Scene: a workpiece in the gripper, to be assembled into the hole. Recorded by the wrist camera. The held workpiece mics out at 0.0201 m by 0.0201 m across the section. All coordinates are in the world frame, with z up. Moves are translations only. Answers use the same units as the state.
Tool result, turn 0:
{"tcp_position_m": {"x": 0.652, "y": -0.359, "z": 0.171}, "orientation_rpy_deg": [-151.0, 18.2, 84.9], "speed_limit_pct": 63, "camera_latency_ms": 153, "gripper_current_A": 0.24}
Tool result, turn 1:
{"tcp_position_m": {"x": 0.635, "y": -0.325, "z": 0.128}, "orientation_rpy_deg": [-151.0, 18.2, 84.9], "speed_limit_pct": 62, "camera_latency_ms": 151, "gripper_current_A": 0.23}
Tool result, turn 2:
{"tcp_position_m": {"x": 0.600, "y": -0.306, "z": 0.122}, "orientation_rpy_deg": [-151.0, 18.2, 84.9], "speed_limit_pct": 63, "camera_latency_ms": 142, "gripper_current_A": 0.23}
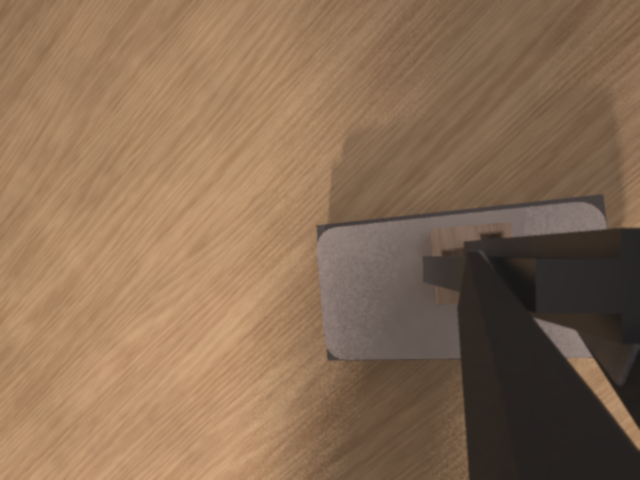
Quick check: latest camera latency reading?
142 ms
